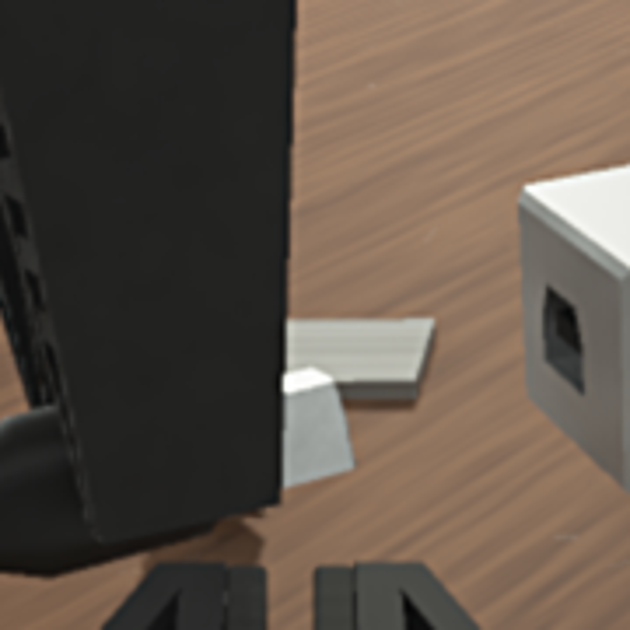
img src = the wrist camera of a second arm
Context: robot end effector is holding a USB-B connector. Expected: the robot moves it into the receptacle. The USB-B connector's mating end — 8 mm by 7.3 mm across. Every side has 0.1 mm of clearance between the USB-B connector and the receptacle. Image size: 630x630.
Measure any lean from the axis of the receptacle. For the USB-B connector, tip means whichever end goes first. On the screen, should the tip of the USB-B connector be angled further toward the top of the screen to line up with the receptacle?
No

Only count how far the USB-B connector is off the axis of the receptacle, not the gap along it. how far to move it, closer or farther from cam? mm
closer, 1.8 mm

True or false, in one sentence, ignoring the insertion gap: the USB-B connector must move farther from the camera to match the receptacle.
False, it must not move farther from the camera.

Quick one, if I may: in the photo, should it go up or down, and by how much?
Up, 2.5 mm

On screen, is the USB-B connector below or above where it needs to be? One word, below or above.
below

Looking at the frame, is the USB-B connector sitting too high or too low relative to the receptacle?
Too low
